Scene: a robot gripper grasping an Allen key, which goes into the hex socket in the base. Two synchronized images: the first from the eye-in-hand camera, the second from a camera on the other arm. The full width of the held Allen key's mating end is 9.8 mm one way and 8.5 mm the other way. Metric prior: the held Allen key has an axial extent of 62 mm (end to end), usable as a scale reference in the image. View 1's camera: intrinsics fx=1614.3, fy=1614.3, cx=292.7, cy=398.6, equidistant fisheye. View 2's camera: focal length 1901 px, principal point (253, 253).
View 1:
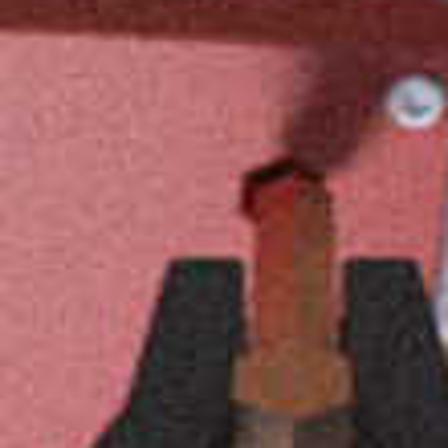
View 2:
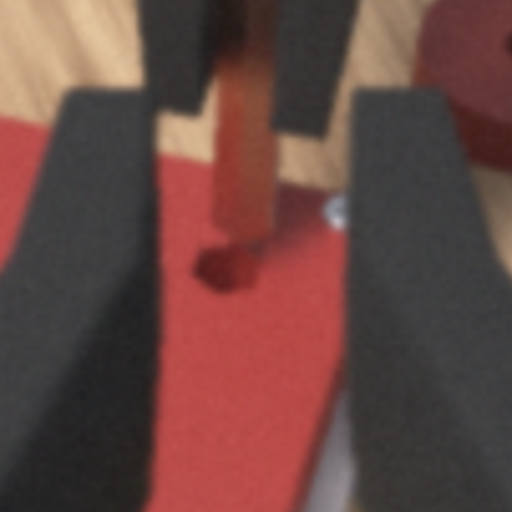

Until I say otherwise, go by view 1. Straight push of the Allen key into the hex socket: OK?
Not yet. Twist the Allen key 4° clockwise, as seen from its rear end. Move the Allen key 1 mm left and 3 mm farther from the camera. Then slide it straight in.

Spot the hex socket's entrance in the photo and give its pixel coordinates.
(282, 197)

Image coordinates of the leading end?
(295, 208)

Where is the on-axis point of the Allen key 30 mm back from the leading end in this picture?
(293, 373)

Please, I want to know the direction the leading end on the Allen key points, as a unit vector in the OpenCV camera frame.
[0.00, -0.62, 0.79]

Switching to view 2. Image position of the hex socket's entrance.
(228, 265)

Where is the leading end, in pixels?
(243, 220)

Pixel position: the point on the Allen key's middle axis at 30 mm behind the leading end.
(252, 63)

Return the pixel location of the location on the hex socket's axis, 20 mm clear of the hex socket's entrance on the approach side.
(232, 168)

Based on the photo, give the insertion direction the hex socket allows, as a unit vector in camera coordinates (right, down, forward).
[-0.04, 0.66, 0.75]

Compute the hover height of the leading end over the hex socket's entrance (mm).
7 mm

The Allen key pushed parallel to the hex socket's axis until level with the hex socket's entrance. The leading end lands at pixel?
(242, 253)

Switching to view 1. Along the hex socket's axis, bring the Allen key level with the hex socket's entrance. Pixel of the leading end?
(295, 176)

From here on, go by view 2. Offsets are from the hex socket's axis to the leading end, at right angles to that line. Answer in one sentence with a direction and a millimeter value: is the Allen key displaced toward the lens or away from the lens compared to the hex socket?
It is displaced 2 mm away from the lens.

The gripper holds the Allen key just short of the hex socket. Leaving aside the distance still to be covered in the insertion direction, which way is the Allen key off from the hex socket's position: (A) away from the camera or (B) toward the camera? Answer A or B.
A

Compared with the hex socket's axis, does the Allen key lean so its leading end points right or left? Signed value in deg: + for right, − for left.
0
